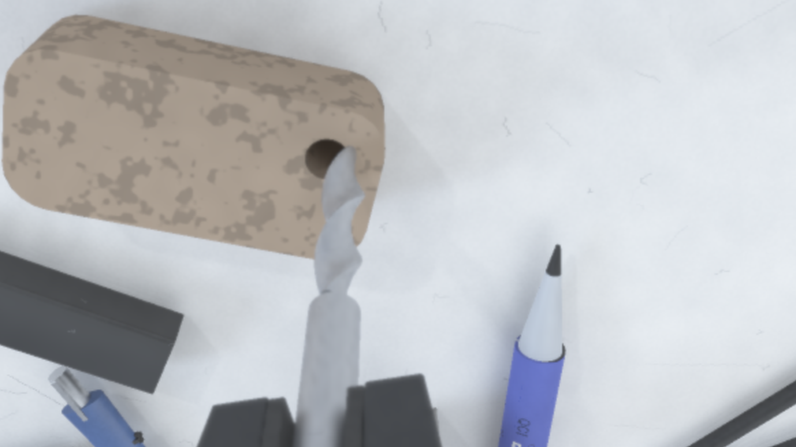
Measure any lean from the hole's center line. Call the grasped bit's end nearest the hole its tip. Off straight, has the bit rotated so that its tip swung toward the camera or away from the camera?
Toward the camera
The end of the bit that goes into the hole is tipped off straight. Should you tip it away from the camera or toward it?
away
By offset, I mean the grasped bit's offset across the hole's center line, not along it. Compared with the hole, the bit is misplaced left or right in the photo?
Right
